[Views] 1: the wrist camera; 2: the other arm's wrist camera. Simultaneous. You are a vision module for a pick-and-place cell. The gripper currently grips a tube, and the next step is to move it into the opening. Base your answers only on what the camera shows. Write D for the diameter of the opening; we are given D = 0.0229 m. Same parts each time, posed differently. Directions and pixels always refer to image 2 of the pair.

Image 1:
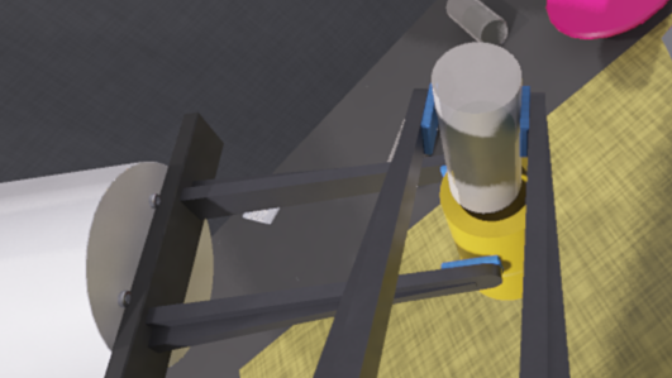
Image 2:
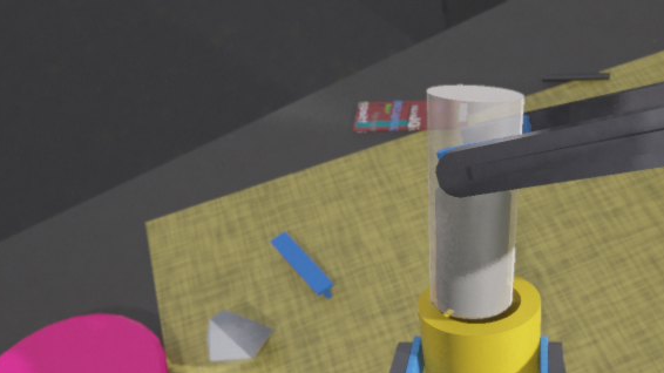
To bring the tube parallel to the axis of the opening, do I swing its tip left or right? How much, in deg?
right, 4°
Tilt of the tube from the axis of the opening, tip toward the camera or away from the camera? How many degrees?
toward, 5°
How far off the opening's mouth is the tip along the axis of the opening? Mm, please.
1 mm

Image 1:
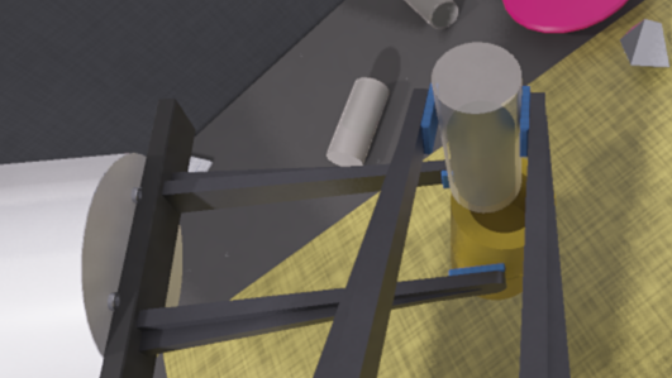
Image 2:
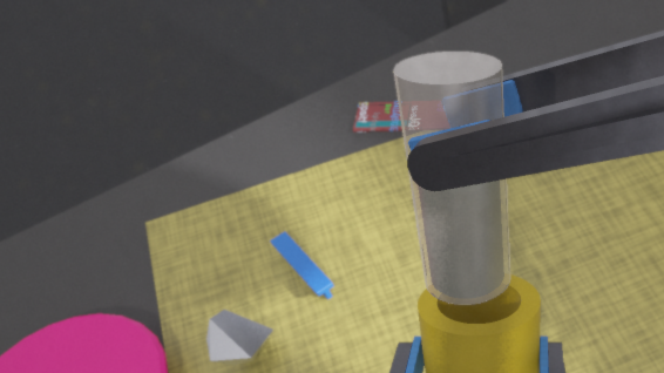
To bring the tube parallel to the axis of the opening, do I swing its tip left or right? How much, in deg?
left, 1°
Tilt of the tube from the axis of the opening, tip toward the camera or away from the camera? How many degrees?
away, 5°
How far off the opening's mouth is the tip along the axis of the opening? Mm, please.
9 mm

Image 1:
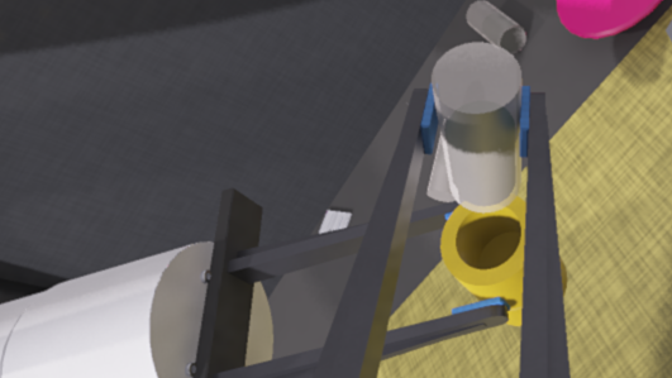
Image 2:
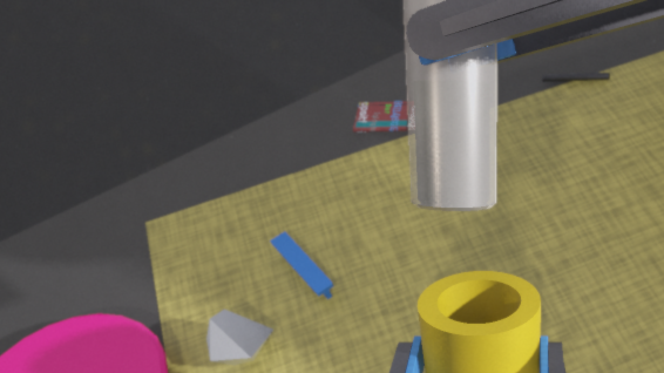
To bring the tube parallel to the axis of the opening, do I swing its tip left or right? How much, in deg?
right, 3°
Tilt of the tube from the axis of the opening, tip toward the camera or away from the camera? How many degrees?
toward, 16°
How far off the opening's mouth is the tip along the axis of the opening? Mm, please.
24 mm

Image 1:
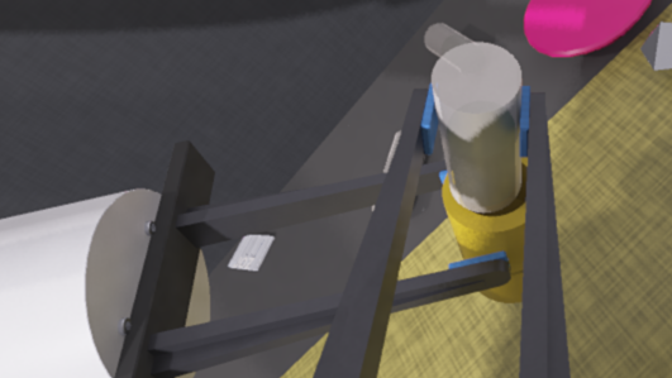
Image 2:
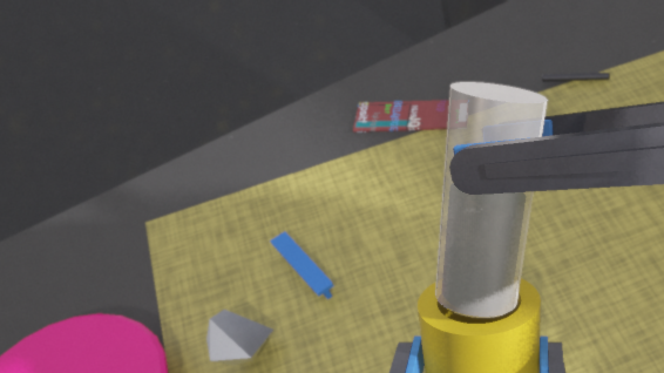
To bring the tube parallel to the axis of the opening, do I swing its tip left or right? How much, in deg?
right, 9°
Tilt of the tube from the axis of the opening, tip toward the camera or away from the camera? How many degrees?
toward, 4°
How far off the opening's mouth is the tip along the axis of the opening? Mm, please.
2 mm

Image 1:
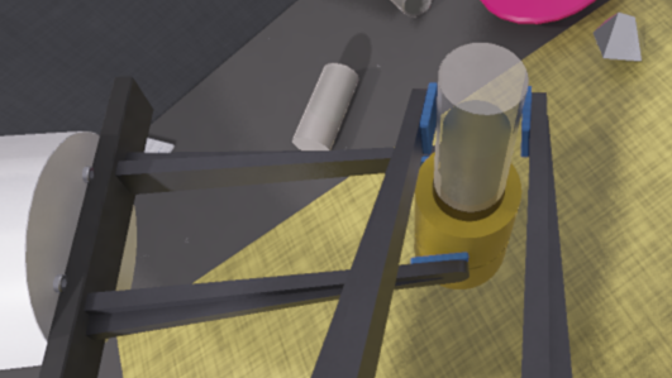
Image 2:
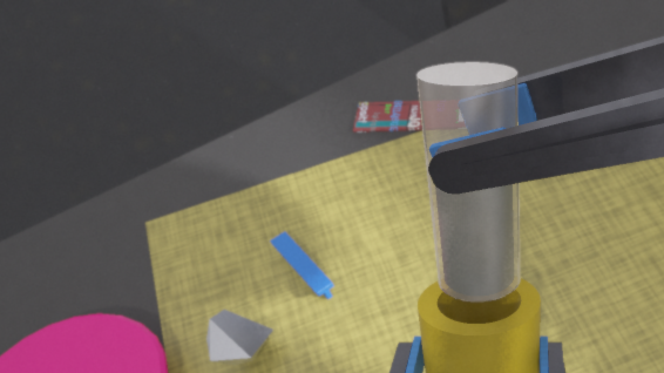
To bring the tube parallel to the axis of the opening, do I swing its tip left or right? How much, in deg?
0°
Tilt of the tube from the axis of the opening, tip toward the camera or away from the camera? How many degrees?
0°
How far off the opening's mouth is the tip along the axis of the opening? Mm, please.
6 mm

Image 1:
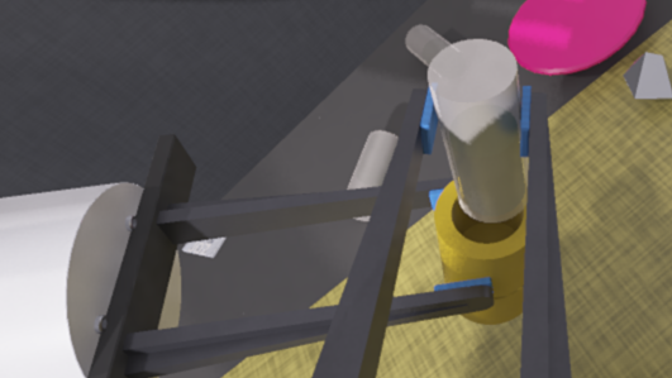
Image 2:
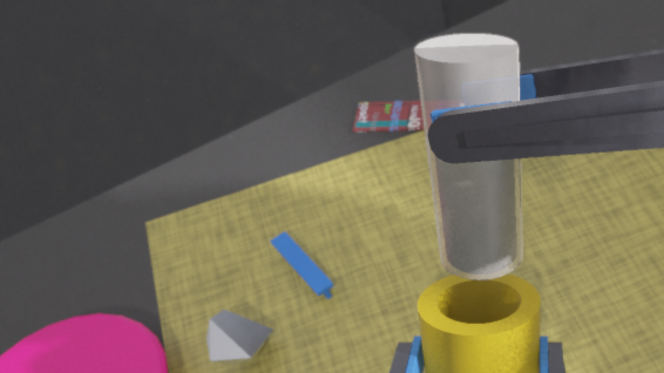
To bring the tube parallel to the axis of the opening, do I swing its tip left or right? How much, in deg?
left, 1°
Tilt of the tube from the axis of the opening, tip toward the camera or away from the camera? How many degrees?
away, 5°
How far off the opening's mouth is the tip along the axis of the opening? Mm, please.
11 mm
